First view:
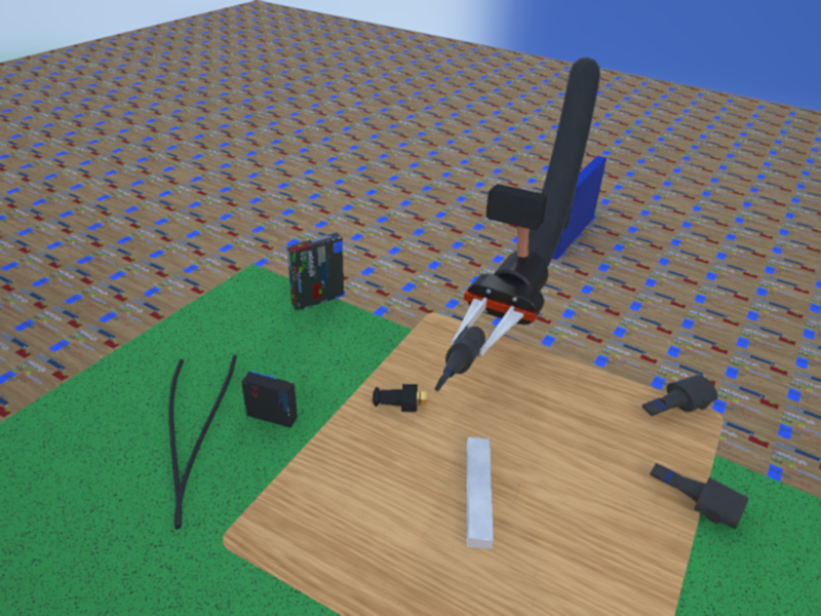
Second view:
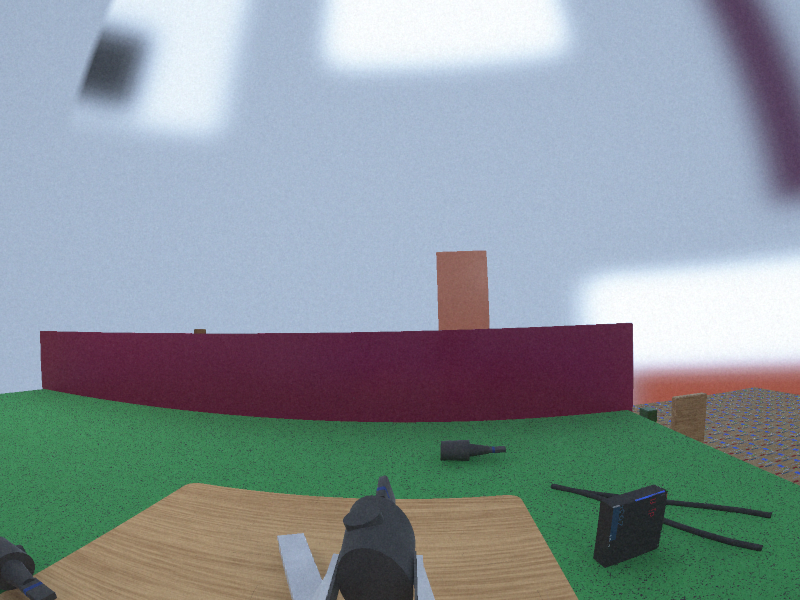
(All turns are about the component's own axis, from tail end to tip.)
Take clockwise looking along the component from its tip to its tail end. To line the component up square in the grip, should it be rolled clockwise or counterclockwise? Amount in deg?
Counterclockwise, 16 degrees
